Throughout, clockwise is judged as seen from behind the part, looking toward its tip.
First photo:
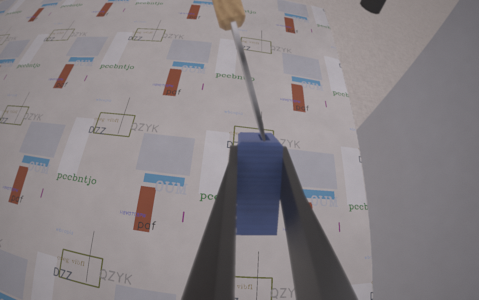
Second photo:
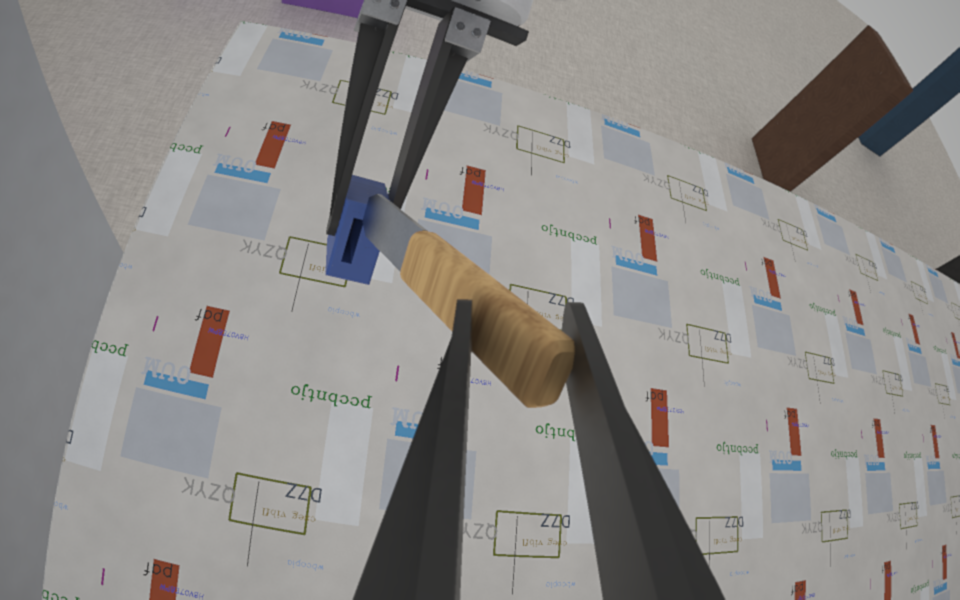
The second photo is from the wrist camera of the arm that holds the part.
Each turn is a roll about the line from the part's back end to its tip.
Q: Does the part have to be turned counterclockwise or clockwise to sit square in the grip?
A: Counterclockwise
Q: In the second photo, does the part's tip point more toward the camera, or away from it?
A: Away
